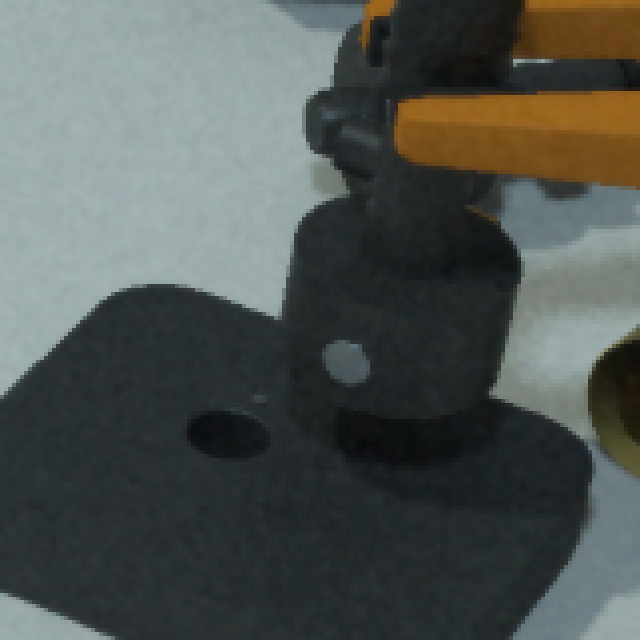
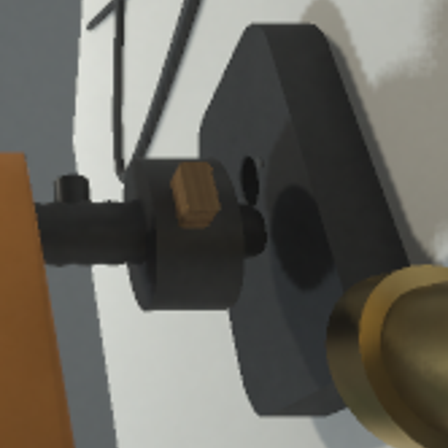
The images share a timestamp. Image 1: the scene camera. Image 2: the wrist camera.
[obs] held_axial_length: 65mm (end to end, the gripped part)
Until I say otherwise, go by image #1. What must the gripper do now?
Move the gripped part 18 mm left and 4 mm toward the camera. Then slide it straight in.

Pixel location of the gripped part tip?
(377, 404)

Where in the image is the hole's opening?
(229, 433)

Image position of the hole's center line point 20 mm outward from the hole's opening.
(246, 302)

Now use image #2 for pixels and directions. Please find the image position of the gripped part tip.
(257, 230)

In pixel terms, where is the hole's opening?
(248, 181)

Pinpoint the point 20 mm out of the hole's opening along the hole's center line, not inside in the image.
(155, 181)

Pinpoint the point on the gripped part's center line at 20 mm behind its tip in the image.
(152, 232)

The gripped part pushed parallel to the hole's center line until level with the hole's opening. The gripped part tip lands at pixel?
(282, 230)

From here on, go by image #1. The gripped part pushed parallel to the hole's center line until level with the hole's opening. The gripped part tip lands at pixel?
(372, 434)

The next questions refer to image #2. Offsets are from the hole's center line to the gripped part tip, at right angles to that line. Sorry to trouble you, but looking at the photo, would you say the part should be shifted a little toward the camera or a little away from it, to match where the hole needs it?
away

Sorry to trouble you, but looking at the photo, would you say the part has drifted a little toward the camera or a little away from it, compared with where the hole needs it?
toward
